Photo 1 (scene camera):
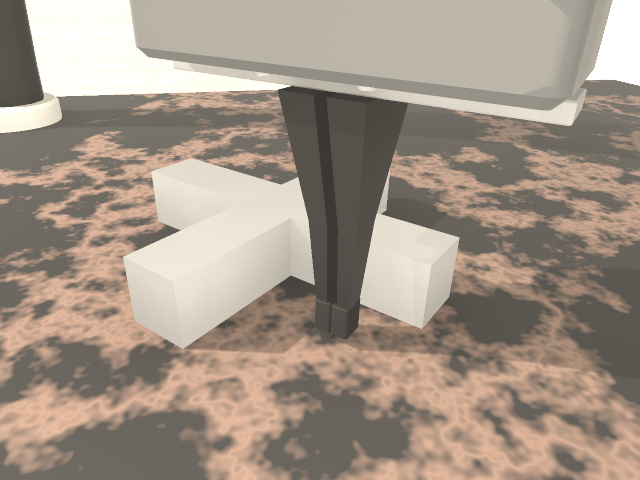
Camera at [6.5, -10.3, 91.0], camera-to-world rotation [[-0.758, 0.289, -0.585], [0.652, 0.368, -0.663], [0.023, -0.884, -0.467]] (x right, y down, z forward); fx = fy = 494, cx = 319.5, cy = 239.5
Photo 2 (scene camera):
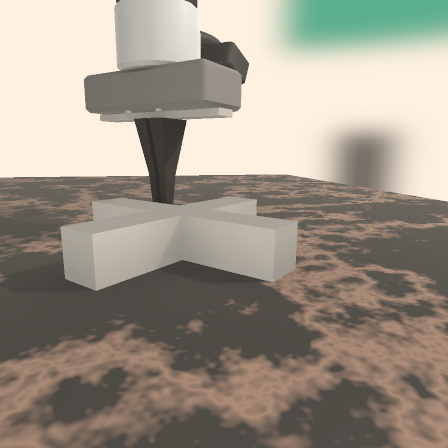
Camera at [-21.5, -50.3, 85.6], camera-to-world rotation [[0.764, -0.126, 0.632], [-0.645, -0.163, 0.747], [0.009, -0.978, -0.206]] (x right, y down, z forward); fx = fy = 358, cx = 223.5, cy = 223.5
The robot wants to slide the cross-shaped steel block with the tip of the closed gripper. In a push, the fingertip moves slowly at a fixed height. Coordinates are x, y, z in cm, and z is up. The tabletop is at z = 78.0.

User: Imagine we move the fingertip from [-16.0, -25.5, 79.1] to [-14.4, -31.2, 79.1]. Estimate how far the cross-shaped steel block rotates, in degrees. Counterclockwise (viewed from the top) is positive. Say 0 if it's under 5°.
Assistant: 16
